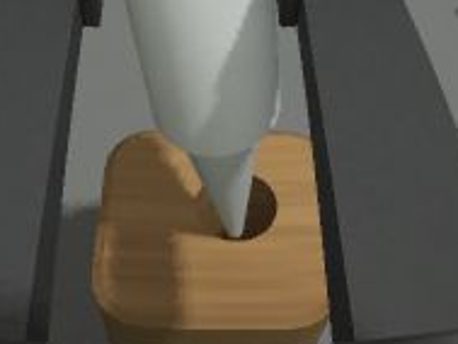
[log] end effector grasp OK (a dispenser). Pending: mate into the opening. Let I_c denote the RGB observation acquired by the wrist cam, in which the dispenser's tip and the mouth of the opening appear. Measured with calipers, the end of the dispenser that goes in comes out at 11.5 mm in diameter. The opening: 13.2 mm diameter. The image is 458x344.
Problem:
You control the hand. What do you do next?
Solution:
Swing the dispenser's tail end 7° right, pivoting on its tip. Move the dispenser 5.4 mm farther from the camera. Then push it straight in.
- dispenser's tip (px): (235, 231)
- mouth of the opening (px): (236, 205)
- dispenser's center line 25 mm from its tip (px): (222, 144)
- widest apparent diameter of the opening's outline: 82 px
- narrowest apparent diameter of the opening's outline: 69 px
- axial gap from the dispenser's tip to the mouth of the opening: 1.3 mm
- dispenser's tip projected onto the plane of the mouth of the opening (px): (234, 234)
